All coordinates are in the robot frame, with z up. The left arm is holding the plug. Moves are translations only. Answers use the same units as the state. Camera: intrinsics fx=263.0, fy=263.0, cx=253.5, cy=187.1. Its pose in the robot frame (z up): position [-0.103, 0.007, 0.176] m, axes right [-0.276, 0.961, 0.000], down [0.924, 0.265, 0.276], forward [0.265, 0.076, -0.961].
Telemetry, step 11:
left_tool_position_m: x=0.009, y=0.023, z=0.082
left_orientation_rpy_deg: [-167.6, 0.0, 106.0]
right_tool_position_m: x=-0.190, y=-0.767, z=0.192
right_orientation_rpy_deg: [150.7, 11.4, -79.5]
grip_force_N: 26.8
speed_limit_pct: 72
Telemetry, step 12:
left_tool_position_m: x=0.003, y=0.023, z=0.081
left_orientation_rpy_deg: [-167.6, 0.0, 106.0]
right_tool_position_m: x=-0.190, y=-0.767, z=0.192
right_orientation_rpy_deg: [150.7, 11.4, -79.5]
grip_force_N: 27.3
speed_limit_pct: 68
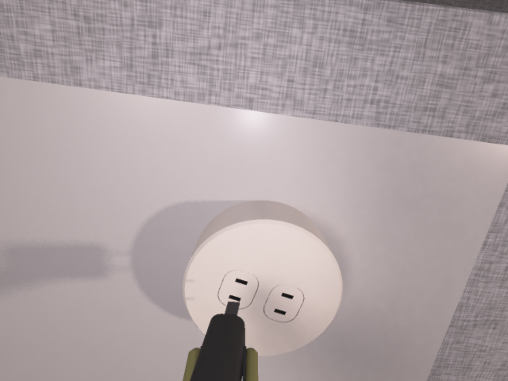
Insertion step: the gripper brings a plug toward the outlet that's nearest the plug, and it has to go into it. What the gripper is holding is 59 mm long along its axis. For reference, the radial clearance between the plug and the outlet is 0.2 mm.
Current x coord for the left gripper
0.003
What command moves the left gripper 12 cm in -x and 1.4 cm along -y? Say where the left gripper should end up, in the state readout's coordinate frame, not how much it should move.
x=-0.117, y=0.009, z=0.081
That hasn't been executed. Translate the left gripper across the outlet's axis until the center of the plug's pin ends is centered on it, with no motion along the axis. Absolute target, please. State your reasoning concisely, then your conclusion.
Now at x=0.003, y=0.023, z=0.081
Move by x=0.001, y=0.001, z=0.000
x: 0.003 + 0.001 = 0.004
y: 0.023 + 0.001 = 0.024
z: 0.081 + 0.000 = 0.081
Answer: x=0.004, y=0.024, z=0.081
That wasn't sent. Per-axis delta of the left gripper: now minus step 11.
x=-0.006, y=0.000, z=-0.001
